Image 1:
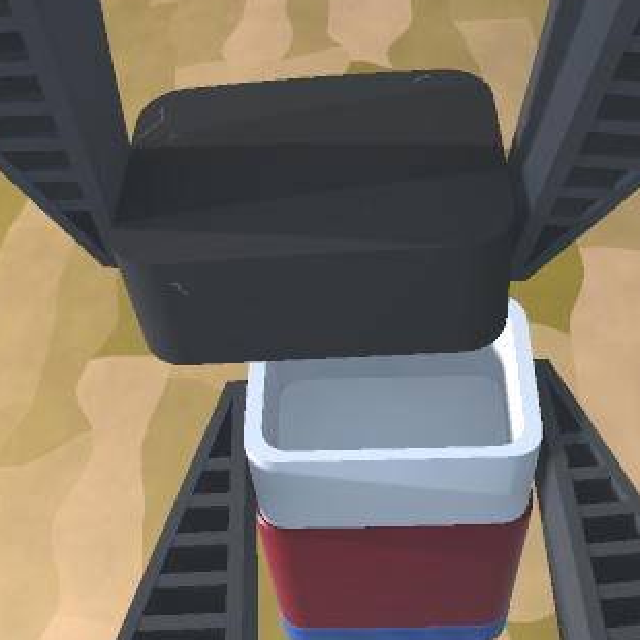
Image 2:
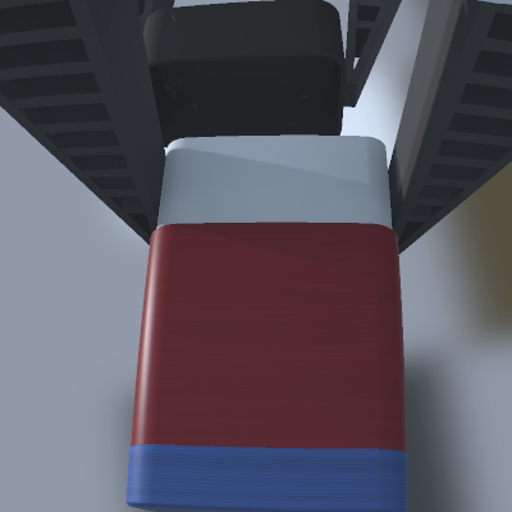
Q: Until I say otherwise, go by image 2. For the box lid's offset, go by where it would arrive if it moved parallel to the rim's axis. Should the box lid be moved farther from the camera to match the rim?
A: No

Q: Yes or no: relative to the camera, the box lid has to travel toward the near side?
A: Yes

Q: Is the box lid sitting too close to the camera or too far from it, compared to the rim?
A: Too far

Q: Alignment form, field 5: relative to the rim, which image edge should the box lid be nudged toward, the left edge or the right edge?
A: Right edge

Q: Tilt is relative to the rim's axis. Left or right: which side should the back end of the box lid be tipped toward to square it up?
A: Right

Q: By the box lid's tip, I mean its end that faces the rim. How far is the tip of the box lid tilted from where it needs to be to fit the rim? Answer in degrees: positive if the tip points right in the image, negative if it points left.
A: +2°

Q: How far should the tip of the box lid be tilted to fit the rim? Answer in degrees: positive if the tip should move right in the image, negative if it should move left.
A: -2°
